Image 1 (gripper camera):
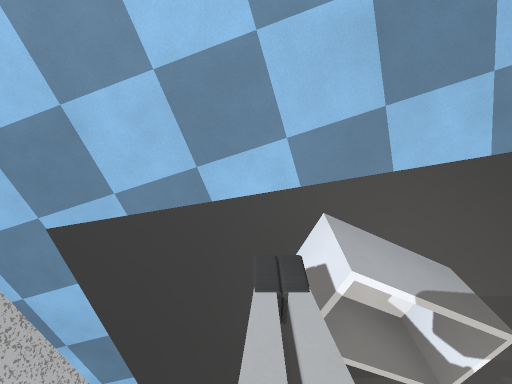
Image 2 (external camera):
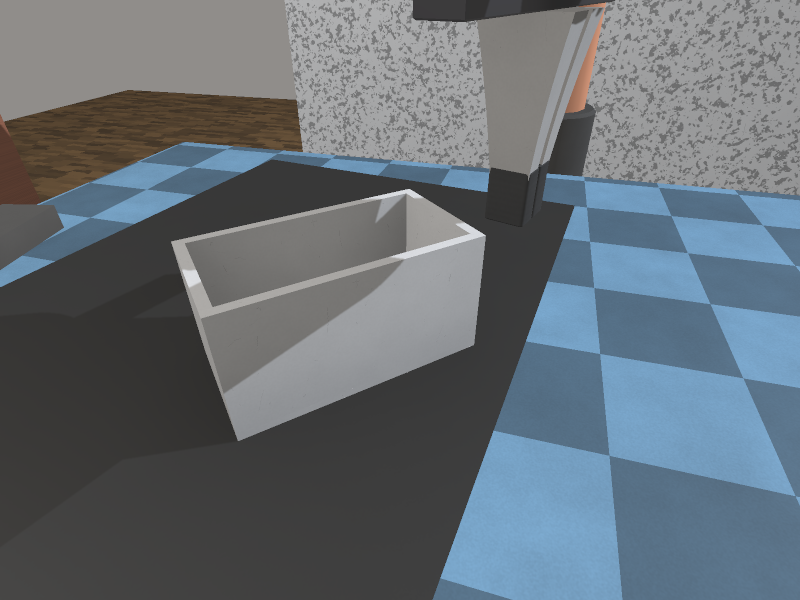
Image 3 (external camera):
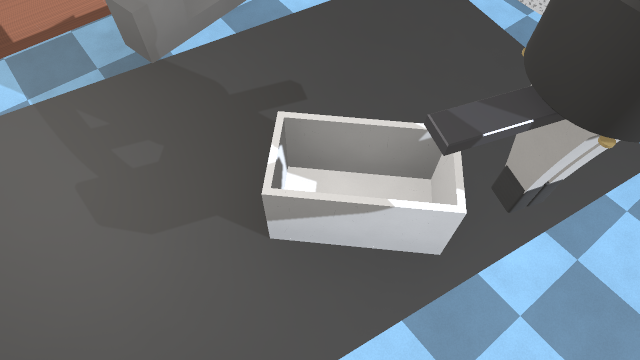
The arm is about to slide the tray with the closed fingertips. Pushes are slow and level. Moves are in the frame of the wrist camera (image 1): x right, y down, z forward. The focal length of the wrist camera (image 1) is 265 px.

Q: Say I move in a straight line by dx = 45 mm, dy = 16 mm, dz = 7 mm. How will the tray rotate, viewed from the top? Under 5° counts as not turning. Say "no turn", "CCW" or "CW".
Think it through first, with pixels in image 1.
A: The push goes from [277, 269] to [370, 298].
In image 1, it goes mostly right.
The center of mass is at [379, 296]. Projected to the push's height, it's at [400, 335].
The push's line passes above the center of mass.
Pushing right, above the center of mass, turns it clockwise.
Answer: CW

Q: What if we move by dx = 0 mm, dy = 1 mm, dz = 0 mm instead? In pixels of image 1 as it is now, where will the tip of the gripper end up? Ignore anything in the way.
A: [277, 271]

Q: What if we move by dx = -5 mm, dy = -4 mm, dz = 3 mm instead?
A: [266, 259]

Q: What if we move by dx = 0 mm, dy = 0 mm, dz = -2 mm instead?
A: [277, 270]

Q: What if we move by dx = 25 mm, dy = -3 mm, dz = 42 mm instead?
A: [313, 244]

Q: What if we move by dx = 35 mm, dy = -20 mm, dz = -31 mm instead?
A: [388, 236]
